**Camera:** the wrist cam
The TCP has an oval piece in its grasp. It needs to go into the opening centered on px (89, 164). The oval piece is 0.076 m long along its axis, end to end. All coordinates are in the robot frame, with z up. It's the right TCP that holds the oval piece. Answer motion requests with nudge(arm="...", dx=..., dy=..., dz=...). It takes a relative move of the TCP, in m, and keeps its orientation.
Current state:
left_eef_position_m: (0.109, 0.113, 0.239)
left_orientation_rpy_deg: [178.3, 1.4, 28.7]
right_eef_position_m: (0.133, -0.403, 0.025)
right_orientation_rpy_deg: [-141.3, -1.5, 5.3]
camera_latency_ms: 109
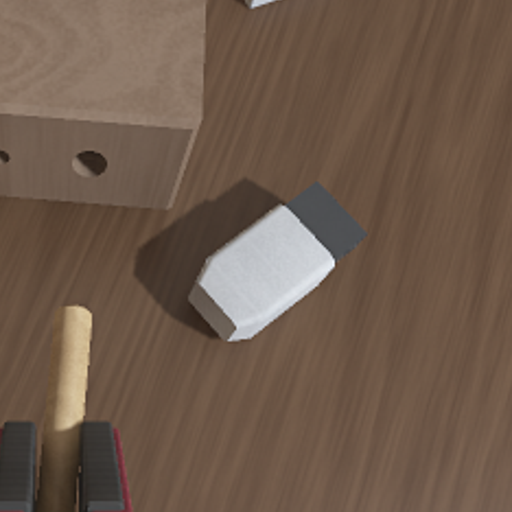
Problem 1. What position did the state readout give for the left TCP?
(0.109, 0.113, 0.239)
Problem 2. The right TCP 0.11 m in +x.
nudge(arm="right", dx=0.110, dy=0.000, dz=0.000)
